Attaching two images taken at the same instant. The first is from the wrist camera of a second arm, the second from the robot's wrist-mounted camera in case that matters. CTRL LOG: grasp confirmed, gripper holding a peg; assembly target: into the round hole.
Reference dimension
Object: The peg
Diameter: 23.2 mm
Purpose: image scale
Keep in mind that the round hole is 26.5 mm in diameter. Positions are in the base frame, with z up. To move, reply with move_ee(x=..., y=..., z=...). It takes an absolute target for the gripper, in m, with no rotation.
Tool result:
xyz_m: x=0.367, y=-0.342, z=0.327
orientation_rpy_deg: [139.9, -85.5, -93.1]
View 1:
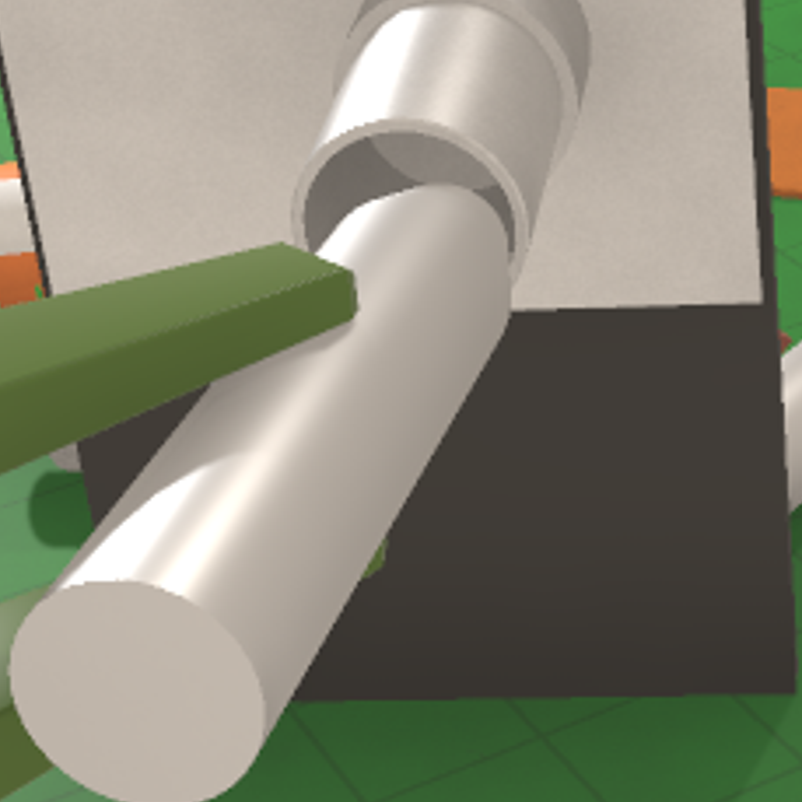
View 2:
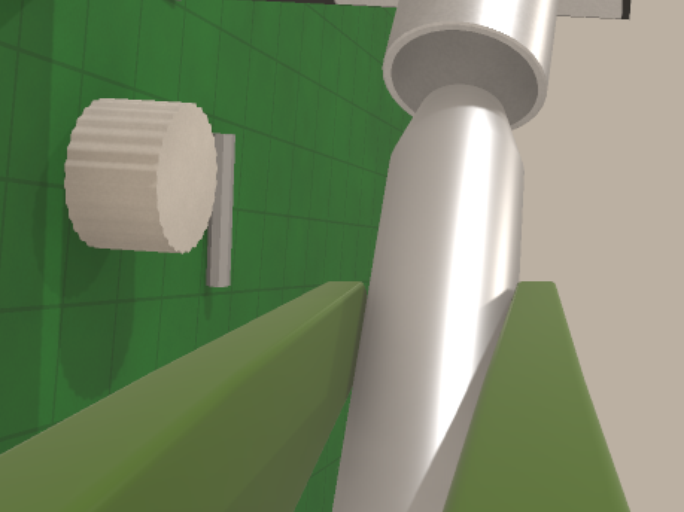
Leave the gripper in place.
move_ee(x=0.367, y=-0.342, z=0.327)
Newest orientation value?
[139.9, -85.5, -93.1]
